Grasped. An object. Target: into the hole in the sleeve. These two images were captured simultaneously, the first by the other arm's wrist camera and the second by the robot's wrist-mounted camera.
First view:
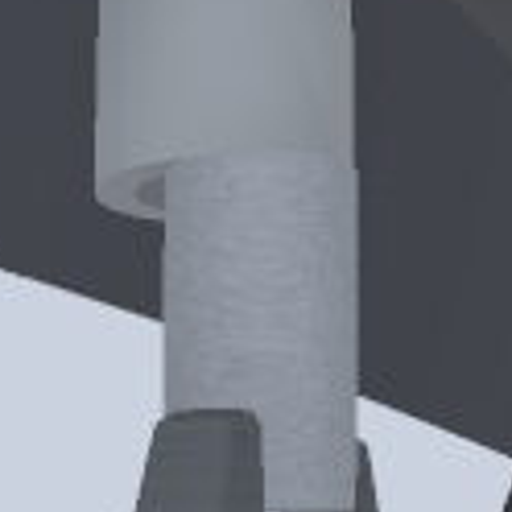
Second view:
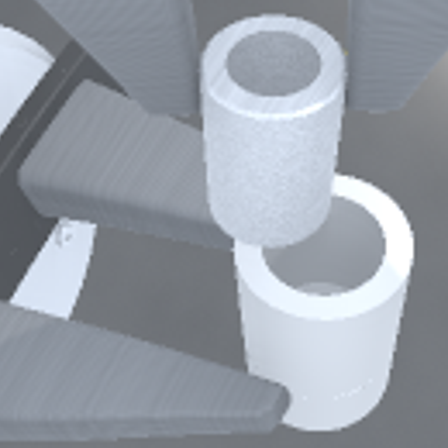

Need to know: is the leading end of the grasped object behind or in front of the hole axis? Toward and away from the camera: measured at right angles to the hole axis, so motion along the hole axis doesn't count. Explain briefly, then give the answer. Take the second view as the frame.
The second view: tip at (269, 197), hole at (323, 243)
The first view: tip at (260, 173), hole at (224, 194)
Let g be the gap along the axis, d the offset away from the second view's camera, and s the offset to the right in the second view
s ≈ -7.0 mm
In the second view it looks 6.1 mm out along the axis: 0.52 g + 0.85 d + 0.04 s = 6.1
In the first view it looks -1.8 mm out along the axis: 0.96 g - 0.12 d + 0.24 s = -1.8
Solving: g = 0.8 mm, d = 7.0 mm
=> behind

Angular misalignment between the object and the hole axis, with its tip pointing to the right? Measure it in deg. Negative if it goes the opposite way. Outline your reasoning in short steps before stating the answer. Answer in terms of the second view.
Tip at (269, 197)
20 mm back along its center line: (272, 109)
If it were straight, that would be at (265, 106)
The difference has a component of 7.1 px to the right
At about 8.79 px/mm, that's 7.1 / 8.79 = 0.8 mm
Its back end leans asin(0.8 / 20) = 2° that way, so its tip points to the left
=> -2

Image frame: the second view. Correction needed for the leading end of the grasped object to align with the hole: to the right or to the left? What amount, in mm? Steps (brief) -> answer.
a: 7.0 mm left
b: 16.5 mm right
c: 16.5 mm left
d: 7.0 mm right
Tip at (269, 197), hole at (323, 243)
Gap along the axis ≈ 0.8 mm
Pushed straight in, it lands at (269, 200)
Its miss has a component of 53.4 px to the left
Scale that way ≈ 7.67 px/mm
Offset = 53.4 / 7.67 = 7.0 mm
=> d
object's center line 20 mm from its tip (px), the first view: (260, 406)
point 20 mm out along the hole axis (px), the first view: (224, 407)
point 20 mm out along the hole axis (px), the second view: (327, 155)
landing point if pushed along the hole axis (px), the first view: (260, 164)

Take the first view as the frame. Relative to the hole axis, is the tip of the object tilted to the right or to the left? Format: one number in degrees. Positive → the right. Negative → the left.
0

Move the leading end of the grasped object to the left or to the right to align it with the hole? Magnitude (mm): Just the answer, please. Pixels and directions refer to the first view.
left, 3.1 mm

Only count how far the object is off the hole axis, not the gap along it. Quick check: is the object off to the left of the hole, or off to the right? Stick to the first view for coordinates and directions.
It's off to the right.
